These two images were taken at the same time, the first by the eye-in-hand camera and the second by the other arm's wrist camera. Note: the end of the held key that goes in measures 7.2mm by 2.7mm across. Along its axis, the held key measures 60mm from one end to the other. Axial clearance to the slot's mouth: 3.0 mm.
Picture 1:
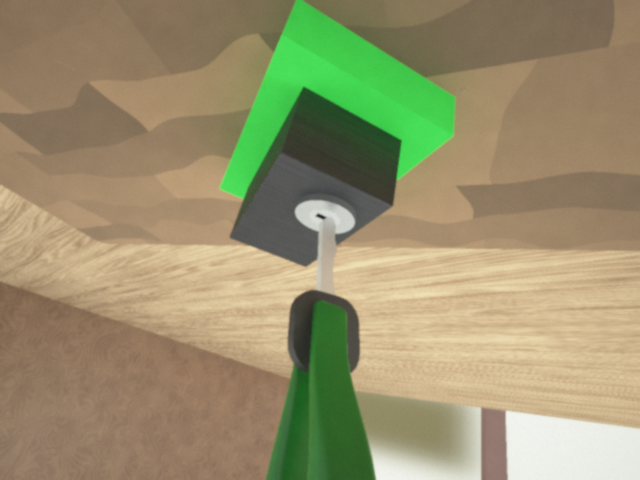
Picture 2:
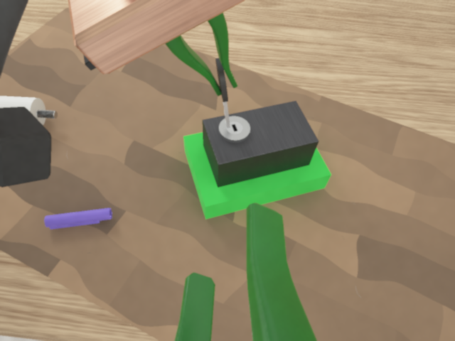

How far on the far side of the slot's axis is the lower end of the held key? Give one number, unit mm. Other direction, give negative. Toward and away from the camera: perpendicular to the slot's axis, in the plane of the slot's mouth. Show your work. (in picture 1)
Picture 1: leading end at (328, 218), slot at (324, 218)
Picture 2: leading end at (228, 127), slot at (234, 127)
Let g be the gap along the axis, d the offset away from picture 1's camera, and s the offset to the right in picture 1
s ≈ 1.7 mm
In picture 1 it looks -0.2 mm out along the axis: 0.86 g + 0.51 d = -0.2
In picture 2 it looks -5.2 mm across the axis (right is positive): 0.75 d - 0.67 s = -5.2
Solving: g = 3.0 mm, d = -5.4 mm
So: -5.4
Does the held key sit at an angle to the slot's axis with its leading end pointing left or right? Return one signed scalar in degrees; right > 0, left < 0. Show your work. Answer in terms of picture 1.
Leading end at (328, 218)
30 mm back along its center line: (326, 288)
If it were straight, that would be at (312, 287)
The difference has a component of 13.6 px right
At about 2.75 px/mm, that's 13.6 / 2.75 = 4.9 mm
Its back end leans asin(4.9 / 30) = 9° that way, so its leading end points left
So: -9
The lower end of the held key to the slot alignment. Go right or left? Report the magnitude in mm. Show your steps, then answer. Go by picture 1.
Leading end at (328, 218), slot at (324, 218)
Gap along the axis ≈ 3.0 mm
Pushed straight in, it lands at (330, 212)
Its miss has a component of 4.0 px right
Scale that way ≈ 2.41 px/mm
Offset = 4.0 / 2.41 = 1.7 mm
So: left, 1.7 mm
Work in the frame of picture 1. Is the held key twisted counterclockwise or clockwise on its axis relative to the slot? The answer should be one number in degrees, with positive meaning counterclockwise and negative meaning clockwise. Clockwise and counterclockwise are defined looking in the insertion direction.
-8
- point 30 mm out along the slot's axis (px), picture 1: (309, 283)
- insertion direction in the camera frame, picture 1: [0.20, -0.87, 0.45]
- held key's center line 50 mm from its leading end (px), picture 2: (221, 75)
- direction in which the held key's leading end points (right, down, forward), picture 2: [0.10, 0.63, 0.77]
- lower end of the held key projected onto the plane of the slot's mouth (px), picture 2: (228, 129)
